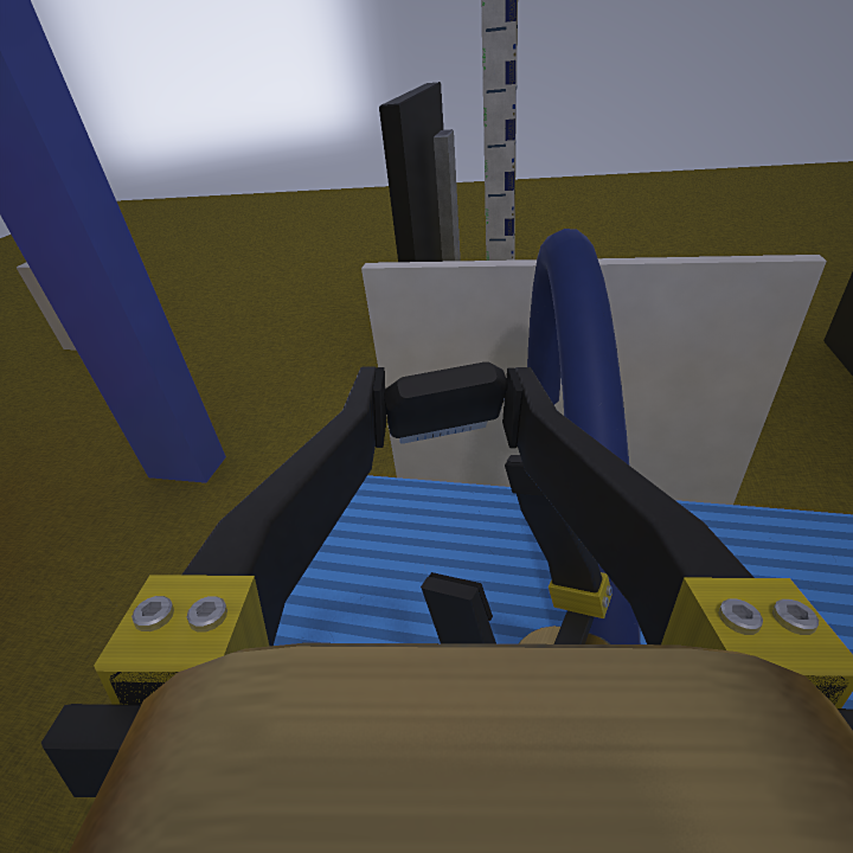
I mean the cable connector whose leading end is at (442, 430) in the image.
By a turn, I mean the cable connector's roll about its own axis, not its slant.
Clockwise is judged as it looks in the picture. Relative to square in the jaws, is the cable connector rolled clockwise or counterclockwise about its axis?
counterclockwise
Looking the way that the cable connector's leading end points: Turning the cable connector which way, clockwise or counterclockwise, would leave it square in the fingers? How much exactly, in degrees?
clockwise, 12°
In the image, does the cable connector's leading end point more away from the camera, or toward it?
away
